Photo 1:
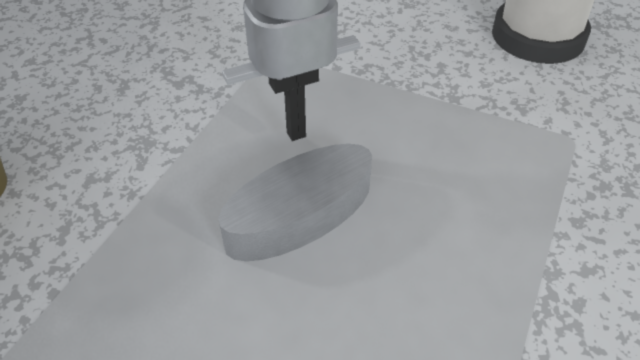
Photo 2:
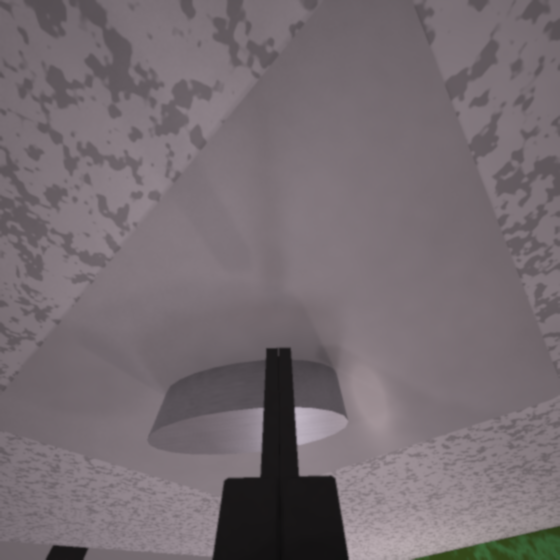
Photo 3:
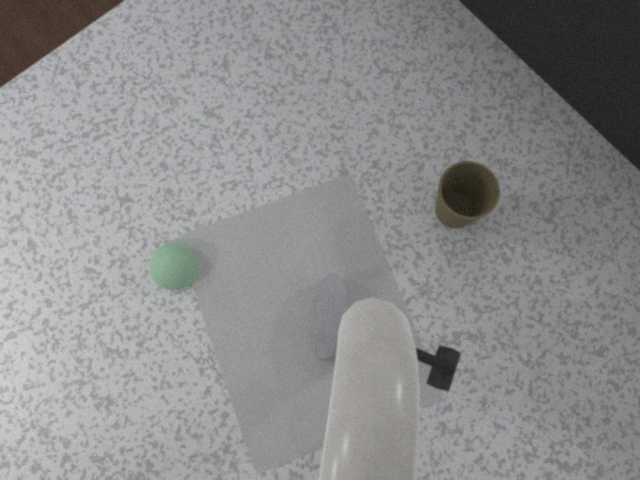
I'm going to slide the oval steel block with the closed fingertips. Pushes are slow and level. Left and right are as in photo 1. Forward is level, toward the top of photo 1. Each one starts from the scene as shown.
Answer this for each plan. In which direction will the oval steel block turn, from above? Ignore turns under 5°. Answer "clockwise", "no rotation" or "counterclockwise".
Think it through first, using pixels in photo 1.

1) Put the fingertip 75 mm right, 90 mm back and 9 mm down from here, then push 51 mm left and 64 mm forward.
Center of mass: (299, 200)
Path: (401, 233) to (326, 167)
Looking along the push, its line passes 38 mm right of the center of mass.
Pushing on the right turns it counterclockwise.
Answer: counterclockwise

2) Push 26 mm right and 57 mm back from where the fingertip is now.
Center of mass: (299, 200)
Path: (296, 135) to (330, 189)
Looking along the push, its line passes 23 mm left of the center of mass.
Pushing on the left turns it clockwise.
Answer: clockwise

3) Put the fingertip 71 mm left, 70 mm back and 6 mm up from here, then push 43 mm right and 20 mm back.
Center of mass: (299, 200)
Path: (191, 197) to (251, 219)
Looking along the push, its line passes 38 mm right of the center of mass.
Pushing on the right turns it counterclockwise.
Answer: counterclockwise

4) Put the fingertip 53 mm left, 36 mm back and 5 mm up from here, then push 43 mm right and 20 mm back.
Center of mass: (299, 200)
Path: (223, 163) to (279, 183)
The line of the push goes through the center of mass.
That leaves almost no lever to turn it.
Answer: no rotation

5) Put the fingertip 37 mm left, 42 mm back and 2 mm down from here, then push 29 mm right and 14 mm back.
Center of mass: (299, 200)
Path: (244, 175) to (282, 189)
Looking along the push, its line passes 2 mm left of the center of mass.
That leaves almost no lever to turn it.
Answer: no rotation
